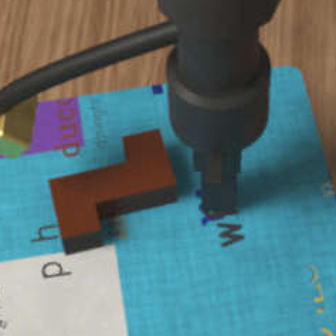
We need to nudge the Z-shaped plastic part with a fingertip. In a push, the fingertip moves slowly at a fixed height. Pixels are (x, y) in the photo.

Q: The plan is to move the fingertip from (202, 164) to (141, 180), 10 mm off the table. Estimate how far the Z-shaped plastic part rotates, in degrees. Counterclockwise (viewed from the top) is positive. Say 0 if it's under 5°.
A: 0
